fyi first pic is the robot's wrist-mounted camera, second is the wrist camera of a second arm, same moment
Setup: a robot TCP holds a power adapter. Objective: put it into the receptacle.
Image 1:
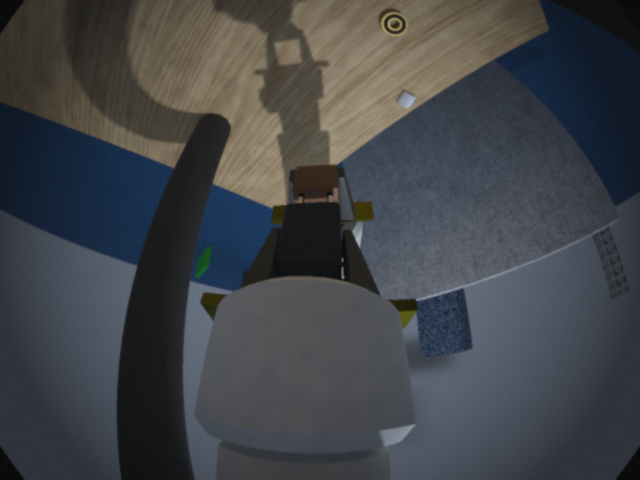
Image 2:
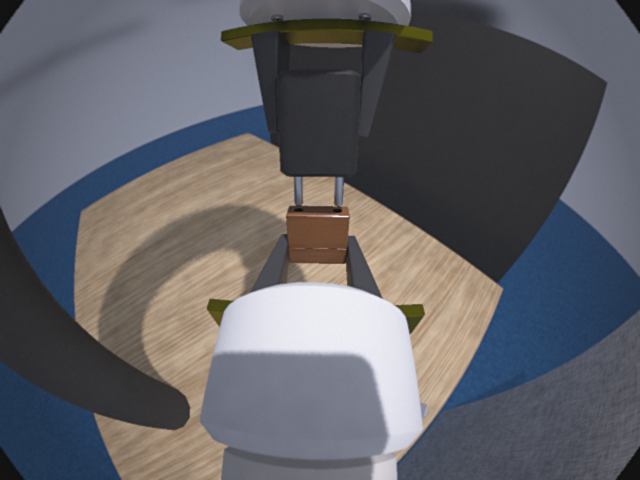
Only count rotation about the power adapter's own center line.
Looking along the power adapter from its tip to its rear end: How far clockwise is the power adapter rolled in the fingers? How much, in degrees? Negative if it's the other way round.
7
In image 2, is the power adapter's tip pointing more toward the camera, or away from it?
away
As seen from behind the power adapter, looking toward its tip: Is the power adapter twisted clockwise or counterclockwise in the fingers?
counterclockwise
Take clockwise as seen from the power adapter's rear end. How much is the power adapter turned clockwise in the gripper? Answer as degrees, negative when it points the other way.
-7
